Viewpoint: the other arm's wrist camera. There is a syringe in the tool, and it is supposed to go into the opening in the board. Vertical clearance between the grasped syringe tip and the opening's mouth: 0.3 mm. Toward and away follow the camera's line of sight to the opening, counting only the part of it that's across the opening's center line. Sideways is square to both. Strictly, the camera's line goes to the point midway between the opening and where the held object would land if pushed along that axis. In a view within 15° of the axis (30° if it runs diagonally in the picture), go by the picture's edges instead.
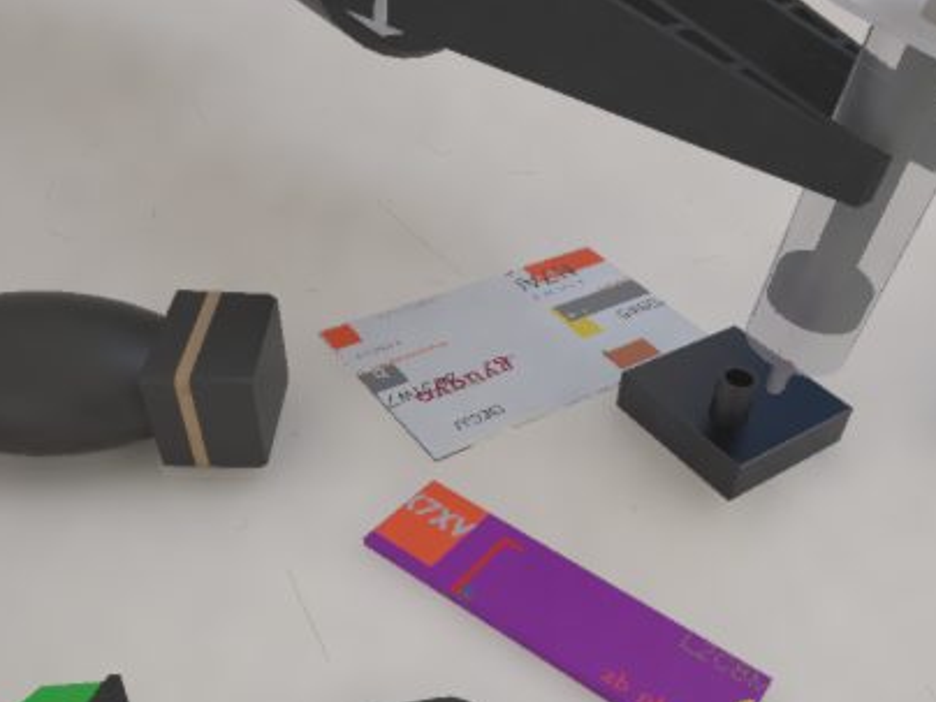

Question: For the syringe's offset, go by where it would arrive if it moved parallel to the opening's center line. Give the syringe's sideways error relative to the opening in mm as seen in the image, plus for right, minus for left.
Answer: +7.4 mm

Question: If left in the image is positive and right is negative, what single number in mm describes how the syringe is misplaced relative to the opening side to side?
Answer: -7.4 mm

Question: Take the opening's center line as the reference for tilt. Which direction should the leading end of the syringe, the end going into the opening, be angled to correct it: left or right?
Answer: right

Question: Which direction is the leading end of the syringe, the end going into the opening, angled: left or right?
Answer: left

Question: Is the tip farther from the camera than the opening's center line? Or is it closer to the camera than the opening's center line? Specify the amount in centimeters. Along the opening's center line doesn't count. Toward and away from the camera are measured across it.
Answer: Closer, 0.08 cm

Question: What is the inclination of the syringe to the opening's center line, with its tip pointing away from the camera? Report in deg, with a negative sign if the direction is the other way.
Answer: 1

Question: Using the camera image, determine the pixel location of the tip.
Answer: (773, 388)

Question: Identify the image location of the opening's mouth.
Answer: (739, 377)

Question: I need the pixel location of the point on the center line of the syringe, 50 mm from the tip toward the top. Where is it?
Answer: (880, 163)

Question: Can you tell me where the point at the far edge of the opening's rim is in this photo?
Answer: (742, 369)

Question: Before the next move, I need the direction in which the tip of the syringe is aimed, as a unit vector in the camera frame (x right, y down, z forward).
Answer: [-0.17, 0.67, 0.72]

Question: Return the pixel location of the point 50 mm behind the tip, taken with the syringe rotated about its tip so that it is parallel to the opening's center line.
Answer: (853, 154)

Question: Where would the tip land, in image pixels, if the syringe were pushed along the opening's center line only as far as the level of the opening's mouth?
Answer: (773, 389)
